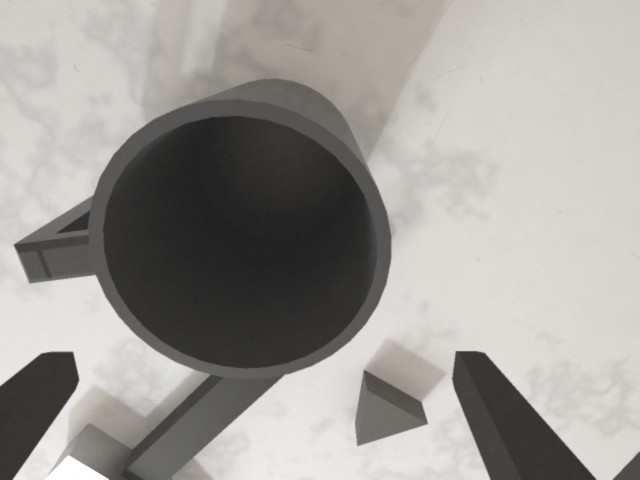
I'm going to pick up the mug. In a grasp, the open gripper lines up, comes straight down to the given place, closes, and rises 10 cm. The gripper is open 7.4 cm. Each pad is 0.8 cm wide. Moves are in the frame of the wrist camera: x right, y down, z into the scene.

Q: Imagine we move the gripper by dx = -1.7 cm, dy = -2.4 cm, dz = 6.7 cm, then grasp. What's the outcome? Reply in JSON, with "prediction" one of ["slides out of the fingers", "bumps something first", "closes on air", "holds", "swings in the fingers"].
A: {"prediction": "bumps something first"}

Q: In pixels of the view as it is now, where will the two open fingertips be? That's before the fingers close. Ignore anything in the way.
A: (130, 240) and (348, 240)

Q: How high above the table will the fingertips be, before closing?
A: 5.7 cm
